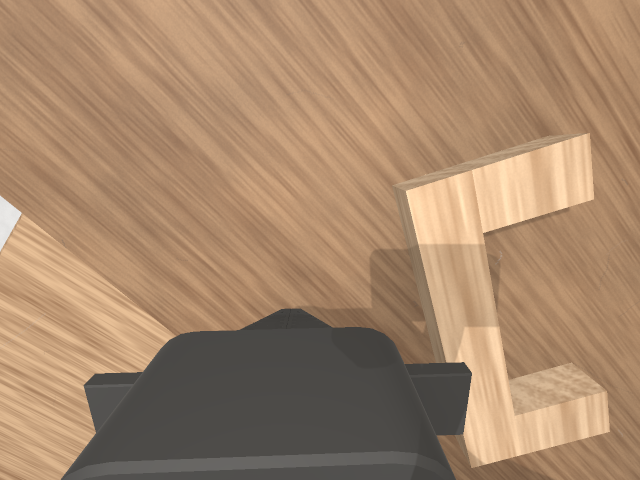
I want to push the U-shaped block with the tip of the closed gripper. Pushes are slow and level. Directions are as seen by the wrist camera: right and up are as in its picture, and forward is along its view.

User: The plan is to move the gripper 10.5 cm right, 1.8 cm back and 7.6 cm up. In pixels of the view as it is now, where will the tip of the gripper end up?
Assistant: (551, 146)

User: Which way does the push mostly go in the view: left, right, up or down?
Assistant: right

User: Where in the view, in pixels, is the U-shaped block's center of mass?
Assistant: (488, 320)

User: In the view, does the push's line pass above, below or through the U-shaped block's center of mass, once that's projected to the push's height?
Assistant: Above it

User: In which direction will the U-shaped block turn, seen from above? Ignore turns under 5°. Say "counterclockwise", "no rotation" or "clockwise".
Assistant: clockwise
